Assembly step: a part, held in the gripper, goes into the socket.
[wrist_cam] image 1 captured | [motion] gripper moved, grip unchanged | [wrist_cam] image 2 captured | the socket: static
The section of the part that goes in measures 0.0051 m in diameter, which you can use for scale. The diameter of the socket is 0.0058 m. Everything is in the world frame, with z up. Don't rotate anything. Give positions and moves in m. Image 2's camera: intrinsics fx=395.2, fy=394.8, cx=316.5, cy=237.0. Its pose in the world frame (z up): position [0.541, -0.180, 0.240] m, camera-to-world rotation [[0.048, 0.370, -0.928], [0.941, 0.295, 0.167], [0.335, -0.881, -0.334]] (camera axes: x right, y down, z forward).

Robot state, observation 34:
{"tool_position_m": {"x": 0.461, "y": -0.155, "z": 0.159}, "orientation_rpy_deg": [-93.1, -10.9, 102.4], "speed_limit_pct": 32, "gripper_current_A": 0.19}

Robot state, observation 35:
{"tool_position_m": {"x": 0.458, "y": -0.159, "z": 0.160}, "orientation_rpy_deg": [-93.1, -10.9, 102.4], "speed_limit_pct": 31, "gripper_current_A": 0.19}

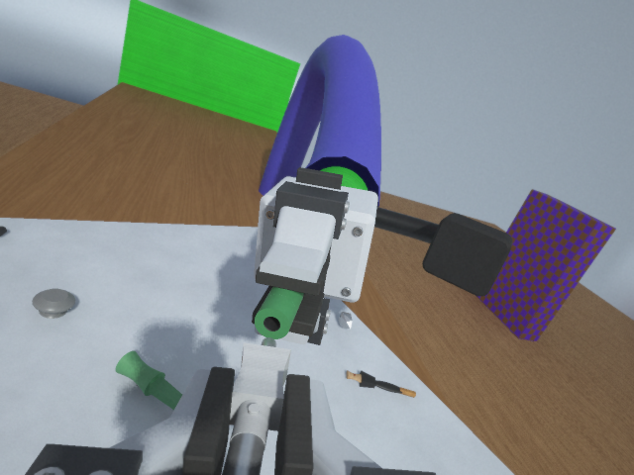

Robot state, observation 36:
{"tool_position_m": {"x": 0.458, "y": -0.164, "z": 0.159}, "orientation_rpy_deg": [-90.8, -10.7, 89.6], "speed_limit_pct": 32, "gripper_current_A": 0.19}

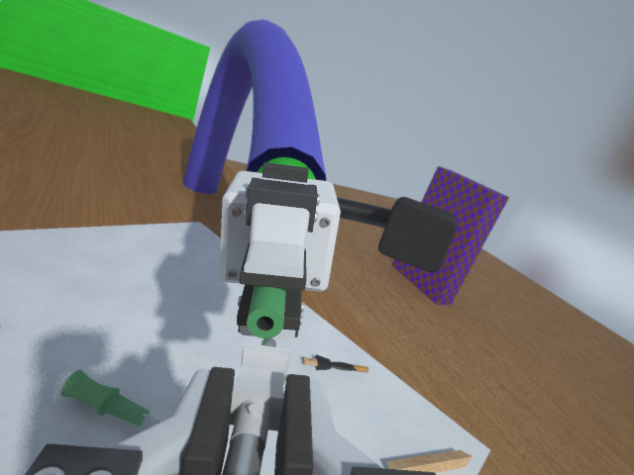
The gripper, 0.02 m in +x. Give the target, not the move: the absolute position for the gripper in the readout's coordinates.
{"x": 0.478, "y": -0.164, "z": 0.159}

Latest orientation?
[-90.8, -10.7, 89.6]

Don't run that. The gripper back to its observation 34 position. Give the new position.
{"x": 0.461, "y": -0.155, "z": 0.159}

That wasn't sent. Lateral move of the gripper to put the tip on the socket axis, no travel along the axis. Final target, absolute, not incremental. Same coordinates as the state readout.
{"x": 0.458, "y": -0.166, "z": 0.158}
